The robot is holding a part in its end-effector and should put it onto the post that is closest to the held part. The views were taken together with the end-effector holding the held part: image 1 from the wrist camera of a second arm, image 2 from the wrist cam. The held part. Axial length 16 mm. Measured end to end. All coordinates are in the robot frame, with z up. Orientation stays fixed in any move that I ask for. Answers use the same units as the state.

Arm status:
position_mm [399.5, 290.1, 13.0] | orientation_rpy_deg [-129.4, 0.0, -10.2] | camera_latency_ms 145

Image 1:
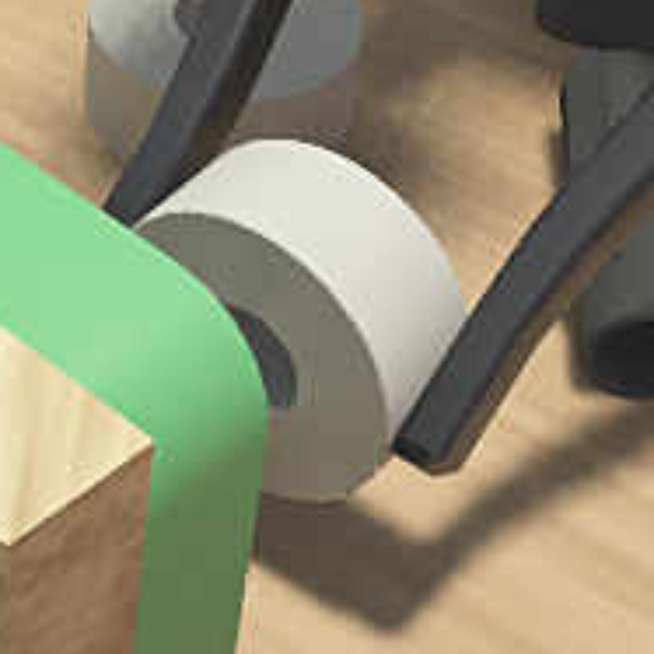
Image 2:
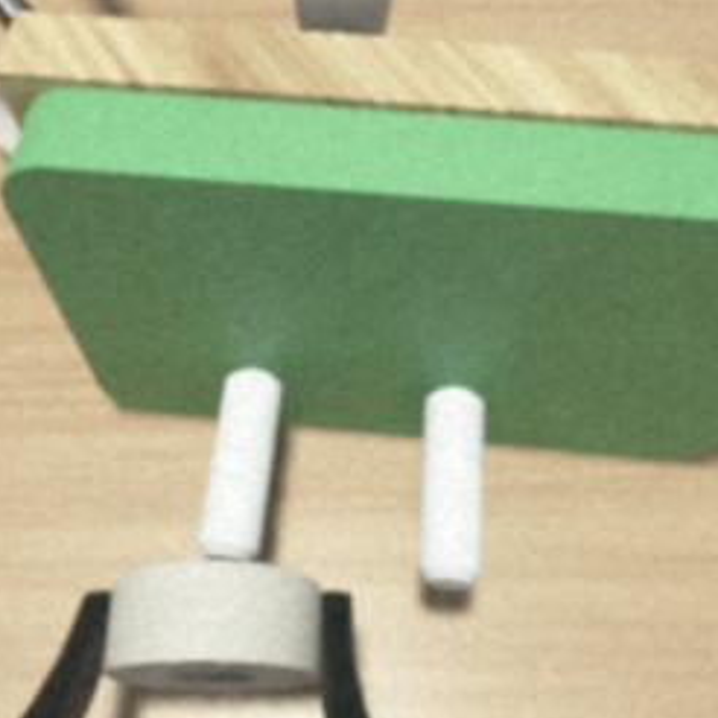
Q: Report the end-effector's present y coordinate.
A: 290.1
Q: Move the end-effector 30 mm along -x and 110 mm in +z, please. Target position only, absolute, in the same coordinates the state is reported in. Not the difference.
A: [369.5, 290.1, 123.0]
